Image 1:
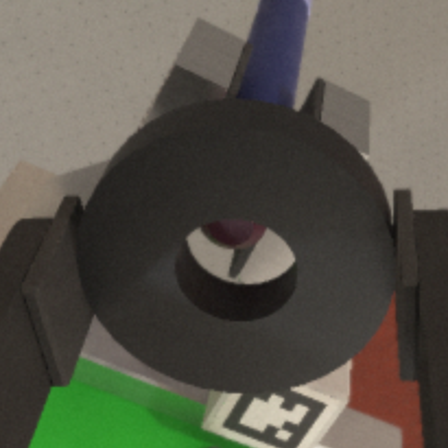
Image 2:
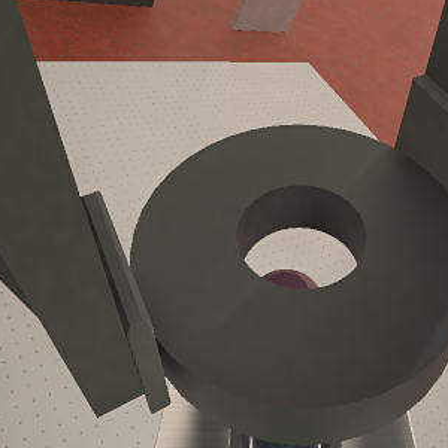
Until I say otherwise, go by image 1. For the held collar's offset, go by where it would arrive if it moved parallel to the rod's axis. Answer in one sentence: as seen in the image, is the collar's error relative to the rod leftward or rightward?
Its error is rightward.
